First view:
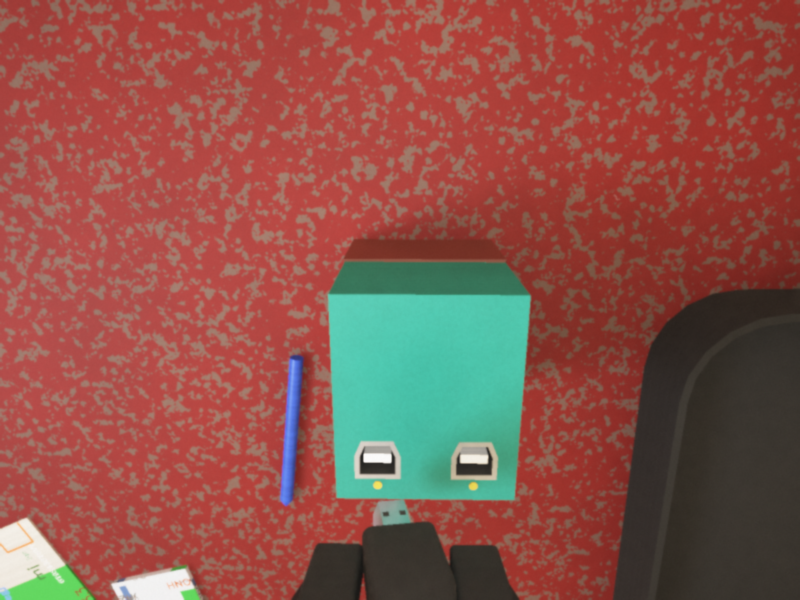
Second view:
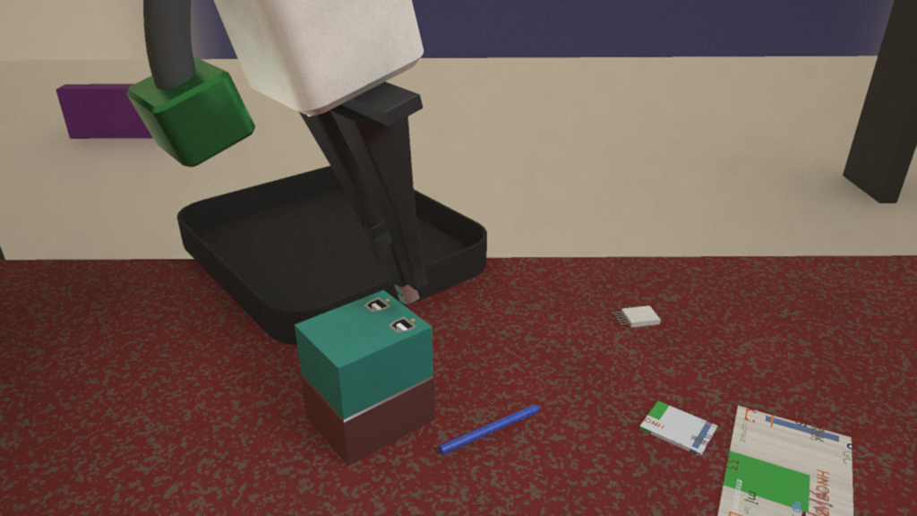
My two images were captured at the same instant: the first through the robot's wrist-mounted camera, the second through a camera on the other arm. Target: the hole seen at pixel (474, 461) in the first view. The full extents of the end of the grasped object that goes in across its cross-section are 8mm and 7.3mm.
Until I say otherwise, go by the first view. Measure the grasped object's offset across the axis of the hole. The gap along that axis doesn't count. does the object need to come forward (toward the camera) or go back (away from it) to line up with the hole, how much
forward, 5.7 mm
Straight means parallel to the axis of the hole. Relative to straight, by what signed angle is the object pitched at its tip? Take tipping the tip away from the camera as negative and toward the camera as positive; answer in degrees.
-10°
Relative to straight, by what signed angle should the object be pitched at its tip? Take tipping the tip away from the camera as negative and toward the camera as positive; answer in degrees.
+10°
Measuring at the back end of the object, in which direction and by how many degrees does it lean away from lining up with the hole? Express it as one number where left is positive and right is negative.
-10°
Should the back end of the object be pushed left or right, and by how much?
Left, 10°
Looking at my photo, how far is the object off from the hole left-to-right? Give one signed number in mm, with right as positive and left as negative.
-19.7 mm
